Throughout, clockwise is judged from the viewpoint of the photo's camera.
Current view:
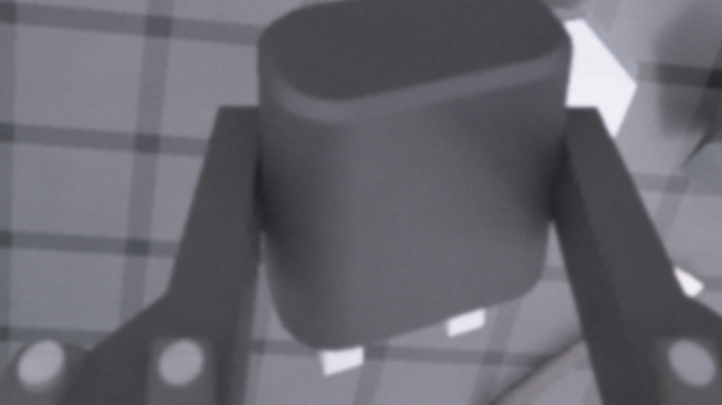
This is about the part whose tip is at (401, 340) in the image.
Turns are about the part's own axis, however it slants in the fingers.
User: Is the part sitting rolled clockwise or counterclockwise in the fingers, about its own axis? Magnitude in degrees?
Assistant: counterclockwise, 18.1 degrees
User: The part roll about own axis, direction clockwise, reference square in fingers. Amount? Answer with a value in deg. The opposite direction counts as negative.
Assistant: -18.1
